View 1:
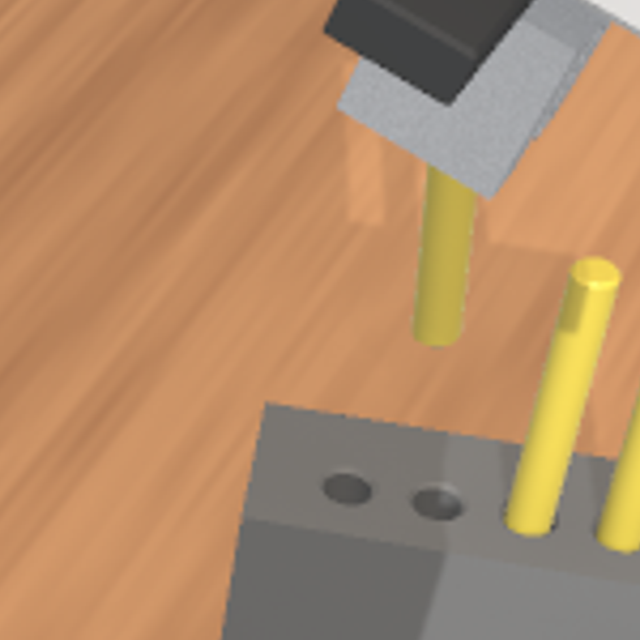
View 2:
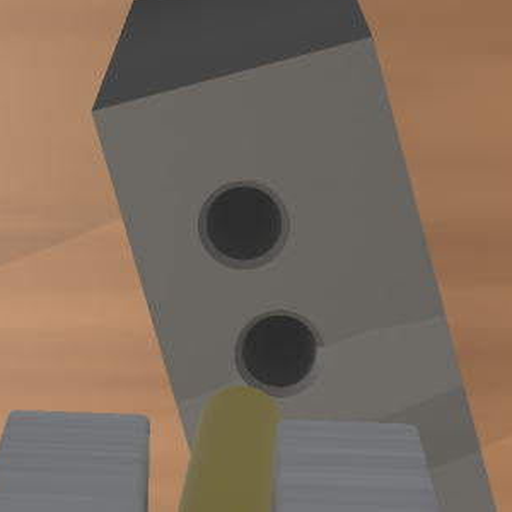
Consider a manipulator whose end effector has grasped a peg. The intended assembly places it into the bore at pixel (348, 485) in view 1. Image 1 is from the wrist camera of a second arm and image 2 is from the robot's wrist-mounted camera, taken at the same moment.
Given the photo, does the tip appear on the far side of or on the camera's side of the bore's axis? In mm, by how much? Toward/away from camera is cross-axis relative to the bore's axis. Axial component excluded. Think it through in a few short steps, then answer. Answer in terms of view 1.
View 1: tip at (436, 334), bore at (348, 485)
View 2: tip at (240, 425), bore at (243, 225)
Let g be the gap along the axis, d the offset away from view 1's camera, and s the offset to the right in view 1
s ≈ 6.6 mm
In view 1 it looks 19.7 mm out along the axis: 0.77 g + 0.64 d - 0.01 s = 19.7
In view 2 it looks -0.3 mm across the axis (right is positive): 0.98 d + 0.22 s = -0.3
Solving: g = 27.2 mm, d = -1.8 mm
=> camera's side, 1.8 mm
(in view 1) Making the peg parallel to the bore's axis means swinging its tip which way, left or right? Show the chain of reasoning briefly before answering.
Tip at (436, 334)
20 mm back along its center line: (450, 195)
If it were straight, that would be at (467, 195)
The difference has a component of 16.5 px left
At about 8.89 px/mm, that's 16.5 / 8.89 = 1.9 mm
Its tail end leans asin(1.9 / 20) = 5° that way, so its tip points right
=> left
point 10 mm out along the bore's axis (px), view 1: (360, 425)
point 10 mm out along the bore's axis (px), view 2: (244, 259)
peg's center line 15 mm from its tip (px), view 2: (230, 494)
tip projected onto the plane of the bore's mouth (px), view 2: (240, 305)
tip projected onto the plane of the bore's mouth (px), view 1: (397, 504)
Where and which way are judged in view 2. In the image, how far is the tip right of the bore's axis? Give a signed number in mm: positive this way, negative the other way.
-0.3
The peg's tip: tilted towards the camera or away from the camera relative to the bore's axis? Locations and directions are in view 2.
away
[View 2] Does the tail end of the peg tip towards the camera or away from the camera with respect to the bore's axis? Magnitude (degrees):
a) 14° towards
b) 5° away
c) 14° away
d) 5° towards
d
